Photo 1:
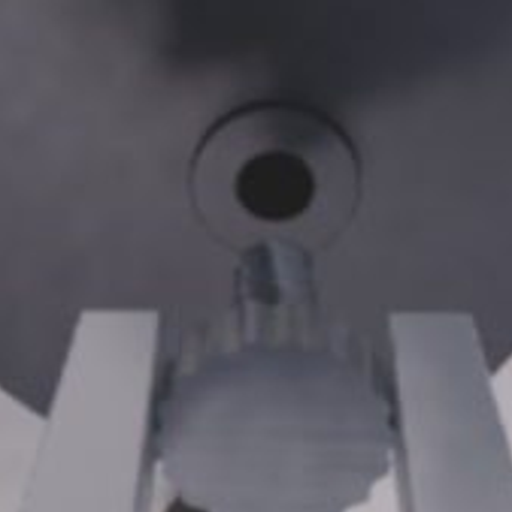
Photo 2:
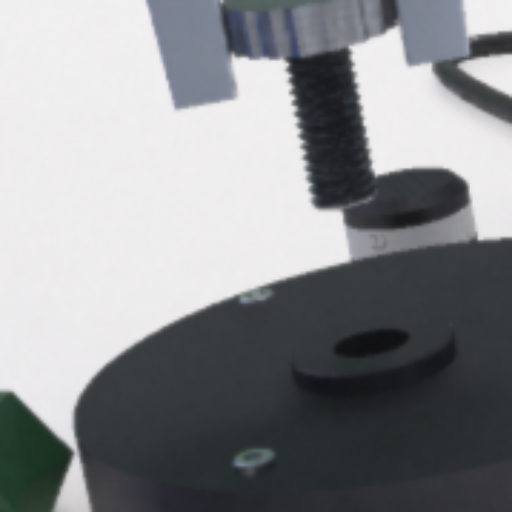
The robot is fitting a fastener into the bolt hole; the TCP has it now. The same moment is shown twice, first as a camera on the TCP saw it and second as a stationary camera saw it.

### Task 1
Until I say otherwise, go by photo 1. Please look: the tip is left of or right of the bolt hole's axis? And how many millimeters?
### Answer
0 mm
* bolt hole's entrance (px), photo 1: (275, 186)
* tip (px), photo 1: (274, 270)
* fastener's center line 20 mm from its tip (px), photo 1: (274, 372)
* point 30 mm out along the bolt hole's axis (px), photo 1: (275, 311)
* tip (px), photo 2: (345, 200)
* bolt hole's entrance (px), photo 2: (371, 343)
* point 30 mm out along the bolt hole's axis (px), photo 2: (334, 143)
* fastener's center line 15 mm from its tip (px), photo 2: (325, 98)
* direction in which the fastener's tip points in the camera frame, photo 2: [0.17, 0.95, 0.25]
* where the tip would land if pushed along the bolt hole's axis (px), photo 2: (371, 343)
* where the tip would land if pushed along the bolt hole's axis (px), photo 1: (274, 185)
